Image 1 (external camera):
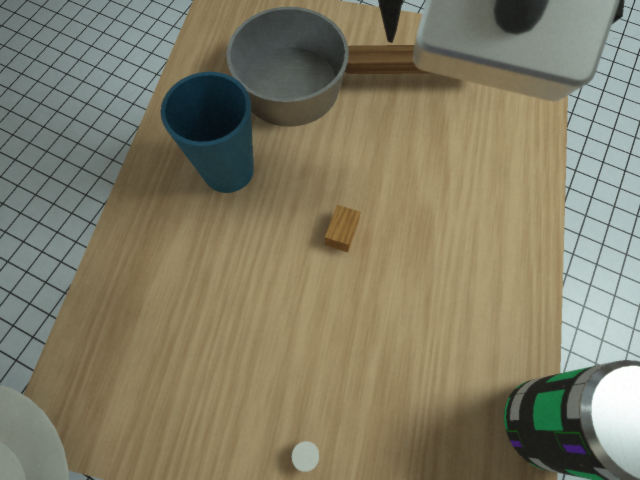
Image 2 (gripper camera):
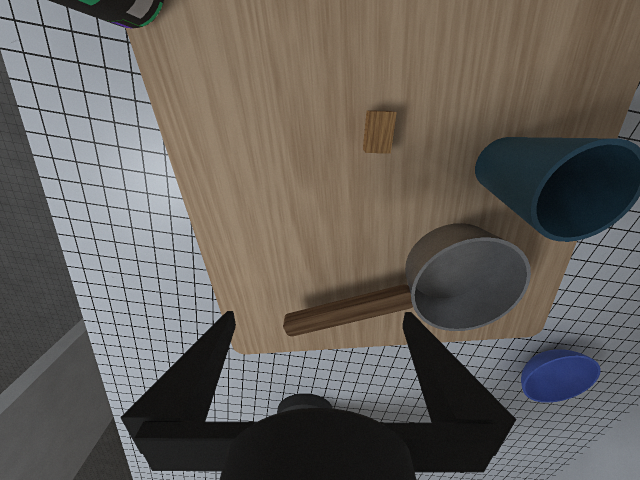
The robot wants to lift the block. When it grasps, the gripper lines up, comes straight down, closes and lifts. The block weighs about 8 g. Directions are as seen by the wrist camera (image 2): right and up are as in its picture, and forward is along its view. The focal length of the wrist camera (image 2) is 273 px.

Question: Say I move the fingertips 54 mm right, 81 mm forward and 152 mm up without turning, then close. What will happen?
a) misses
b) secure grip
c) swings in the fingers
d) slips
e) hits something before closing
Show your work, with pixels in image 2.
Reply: Open fingertips: (328, 110) and (438, 111)
Their height above the table: 9 mm
Way in: clear.
The fingers overlap it by 9 mm from their tips.
Width at the pads: 21 mm
Once gripped, the pads press on it head-on.
Weight: about 8 g
Center of mass: (378, 131), 15 mm horizontally from the middle of where it's gripped
The pads can hold that.
Answer: b

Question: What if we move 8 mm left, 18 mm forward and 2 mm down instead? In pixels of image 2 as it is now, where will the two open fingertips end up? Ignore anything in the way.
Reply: (231, 312) and (381, 313)

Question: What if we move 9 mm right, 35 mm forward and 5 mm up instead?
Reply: (263, 296) and (400, 297)
